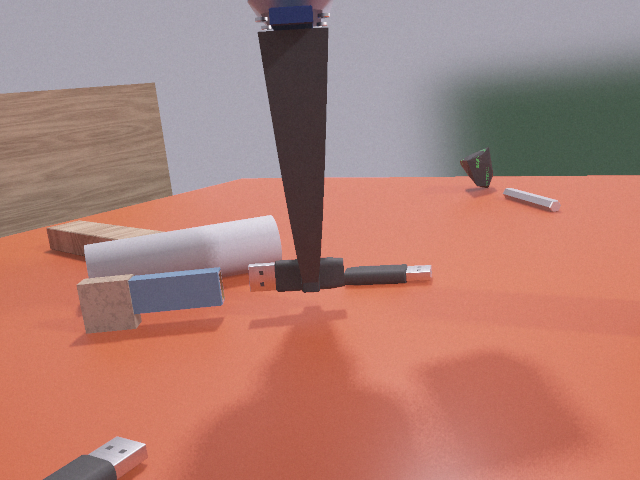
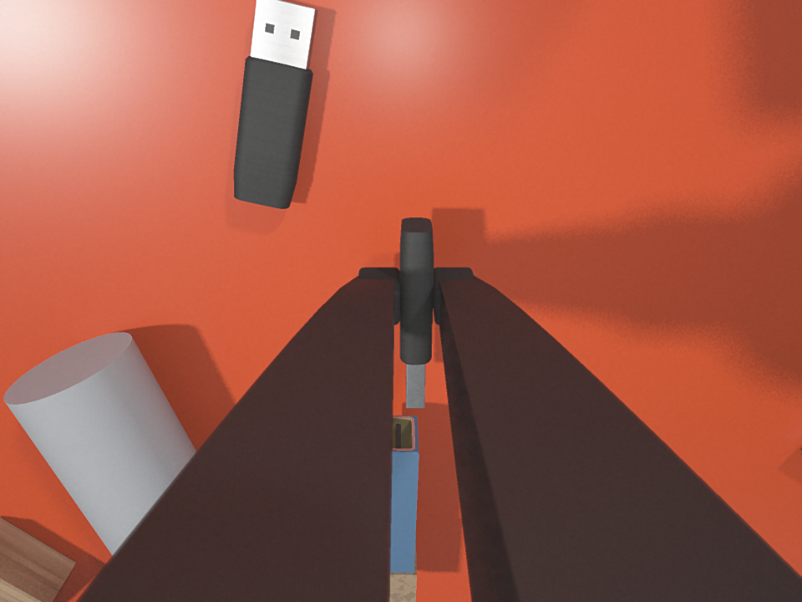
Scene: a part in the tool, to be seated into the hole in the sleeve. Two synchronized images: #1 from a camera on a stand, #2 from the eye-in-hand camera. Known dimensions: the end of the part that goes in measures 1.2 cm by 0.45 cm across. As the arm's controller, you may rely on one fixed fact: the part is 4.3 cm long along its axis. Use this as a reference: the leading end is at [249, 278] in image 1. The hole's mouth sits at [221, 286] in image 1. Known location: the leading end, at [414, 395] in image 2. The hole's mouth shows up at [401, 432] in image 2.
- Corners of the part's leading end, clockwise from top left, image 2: [405, 383], [423, 383], [425, 409], [405, 409]
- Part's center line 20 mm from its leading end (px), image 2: [415, 320]

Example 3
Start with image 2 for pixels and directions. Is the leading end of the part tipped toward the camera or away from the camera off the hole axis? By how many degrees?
2° toward
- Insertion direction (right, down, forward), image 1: [-0.99, 0.10, 0.03]
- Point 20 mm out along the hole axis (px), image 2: [403, 365]

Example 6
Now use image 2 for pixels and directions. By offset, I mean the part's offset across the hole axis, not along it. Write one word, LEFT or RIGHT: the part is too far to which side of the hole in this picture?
RIGHT

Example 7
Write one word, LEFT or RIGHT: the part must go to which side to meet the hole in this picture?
LEFT
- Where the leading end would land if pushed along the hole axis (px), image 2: [413, 441]
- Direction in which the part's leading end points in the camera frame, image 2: [0.00, 0.93, 0.37]
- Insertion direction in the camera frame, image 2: [-0.02, 0.91, 0.41]
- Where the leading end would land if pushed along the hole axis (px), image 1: [219, 281]
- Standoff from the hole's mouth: 13.6 mm

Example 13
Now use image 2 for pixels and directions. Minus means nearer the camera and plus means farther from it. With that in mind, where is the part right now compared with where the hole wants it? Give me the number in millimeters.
-3.2 mm

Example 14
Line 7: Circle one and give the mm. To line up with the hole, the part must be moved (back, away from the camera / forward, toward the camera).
Back, away from the camera, 3.2 mm
